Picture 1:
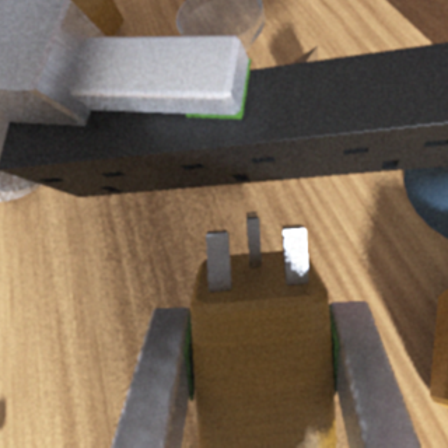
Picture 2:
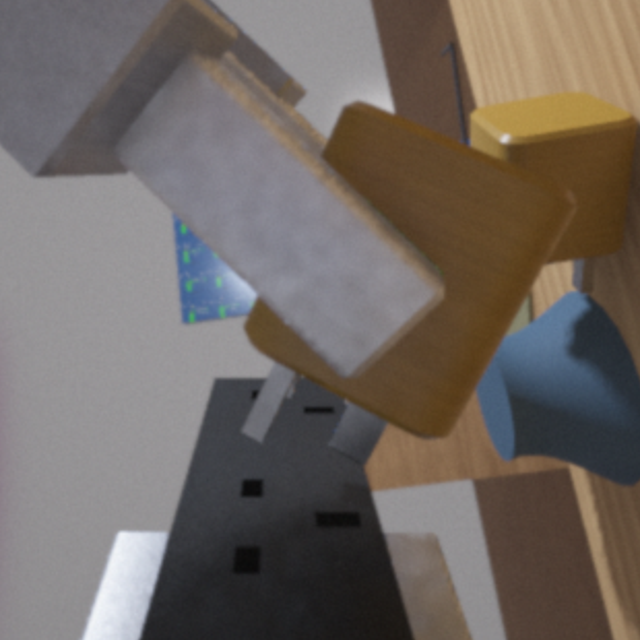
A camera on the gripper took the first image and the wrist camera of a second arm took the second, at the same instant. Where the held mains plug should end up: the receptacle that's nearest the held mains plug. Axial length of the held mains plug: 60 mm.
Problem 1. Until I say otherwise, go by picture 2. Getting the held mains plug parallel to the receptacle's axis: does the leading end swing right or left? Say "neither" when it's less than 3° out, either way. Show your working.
Leading end at [312, 433]
50 mm back along its center line: [428, 203]
If it were straight, that would be at [315, 178]
The difference has a component of 112.6 px right
At about 5.51 px/mm, that's 112.6 / 5.51 = 20.4 mm
Its tail end leans asin(20.4 / 50) = 24° that way, so its leading end points left
=> Right

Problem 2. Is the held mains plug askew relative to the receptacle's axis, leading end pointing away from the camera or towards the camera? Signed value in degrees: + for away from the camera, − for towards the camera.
2

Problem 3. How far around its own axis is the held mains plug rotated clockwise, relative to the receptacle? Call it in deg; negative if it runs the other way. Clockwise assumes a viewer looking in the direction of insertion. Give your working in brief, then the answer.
Across its leading end, its midline runs from [261, 405] to [365, 463]
Matched to the receptacle, that would run from [259, 411] to [365, 455]
So it's rolled about 15° clockwise
=> 15

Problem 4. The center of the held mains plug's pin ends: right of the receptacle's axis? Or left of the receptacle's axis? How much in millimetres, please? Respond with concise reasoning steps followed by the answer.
Leading end at [312, 433], receptacle at [299, 519]
Gap along the axis ≈ 15.2 mm
Pushed straight in, it lands at [312, 504]
Its miss has a component of 12.7 px right
Scale that way ≈ 5.08 px/mm
Offset = 12.7 / 5.08 = 2.5 mm
=> 2.5 mm right

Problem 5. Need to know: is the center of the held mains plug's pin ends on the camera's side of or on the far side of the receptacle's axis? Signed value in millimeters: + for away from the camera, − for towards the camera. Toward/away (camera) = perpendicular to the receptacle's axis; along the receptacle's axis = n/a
5.1

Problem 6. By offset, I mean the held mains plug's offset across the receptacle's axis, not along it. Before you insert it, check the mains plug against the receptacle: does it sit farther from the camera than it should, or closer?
Farther
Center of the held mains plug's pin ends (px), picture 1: [253, 220]
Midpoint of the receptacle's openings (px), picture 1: [235, 171]
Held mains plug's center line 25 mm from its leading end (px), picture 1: [258, 300]
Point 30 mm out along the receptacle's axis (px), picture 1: [236, 271]
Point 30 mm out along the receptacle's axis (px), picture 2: [300, 371]
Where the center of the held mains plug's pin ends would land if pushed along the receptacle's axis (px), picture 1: [252, 172]
